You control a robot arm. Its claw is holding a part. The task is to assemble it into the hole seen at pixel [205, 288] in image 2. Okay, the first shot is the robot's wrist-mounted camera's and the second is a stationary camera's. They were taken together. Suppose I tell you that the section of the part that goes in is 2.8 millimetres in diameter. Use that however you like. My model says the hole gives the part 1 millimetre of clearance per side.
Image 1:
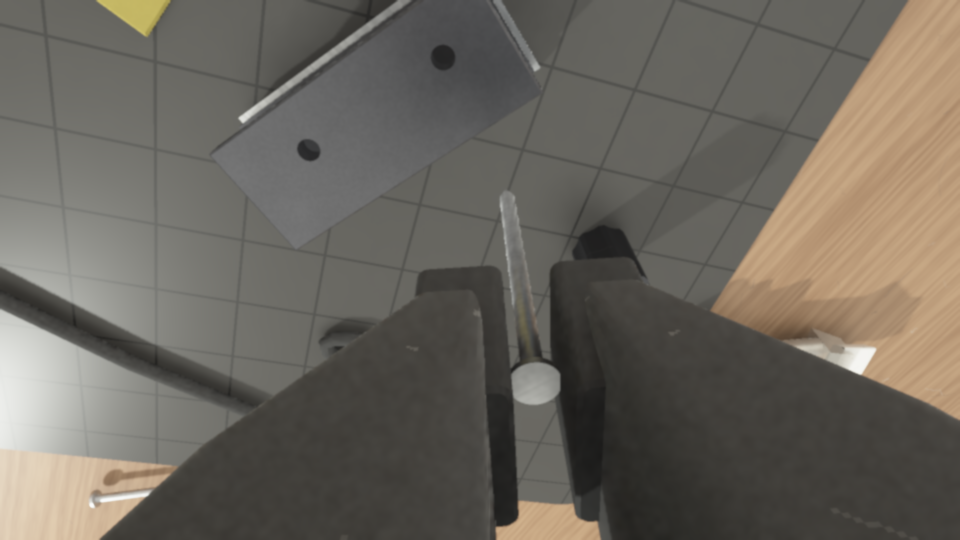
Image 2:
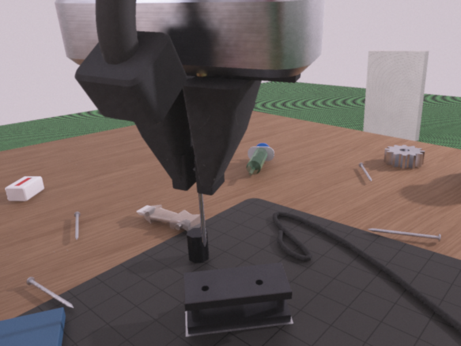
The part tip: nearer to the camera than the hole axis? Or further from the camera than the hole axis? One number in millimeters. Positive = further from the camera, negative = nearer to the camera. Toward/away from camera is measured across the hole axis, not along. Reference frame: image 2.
24.9
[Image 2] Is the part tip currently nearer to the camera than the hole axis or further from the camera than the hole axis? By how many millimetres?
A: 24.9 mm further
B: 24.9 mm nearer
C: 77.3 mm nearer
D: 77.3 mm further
A
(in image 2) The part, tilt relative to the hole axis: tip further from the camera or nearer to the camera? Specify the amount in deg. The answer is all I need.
0°
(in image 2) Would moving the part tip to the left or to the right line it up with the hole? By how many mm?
2.0 mm left
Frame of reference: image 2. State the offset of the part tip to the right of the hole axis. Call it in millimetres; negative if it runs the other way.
2.0
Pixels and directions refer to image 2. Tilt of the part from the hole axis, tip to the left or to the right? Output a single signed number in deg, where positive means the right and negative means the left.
0
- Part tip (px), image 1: (505, 190)
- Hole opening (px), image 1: (443, 57)
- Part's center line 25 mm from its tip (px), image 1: (515, 252)
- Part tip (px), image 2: (204, 246)
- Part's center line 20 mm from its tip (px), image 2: (202, 220)
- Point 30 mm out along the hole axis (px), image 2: (201, 248)
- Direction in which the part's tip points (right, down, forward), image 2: [0.04, 0.89, 0.45]
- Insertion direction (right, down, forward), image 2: [0.04, 0.89, 0.46]
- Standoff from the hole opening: 11.8 mm
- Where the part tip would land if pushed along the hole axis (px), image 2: (206, 261)
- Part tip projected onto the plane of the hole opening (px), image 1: (502, 168)
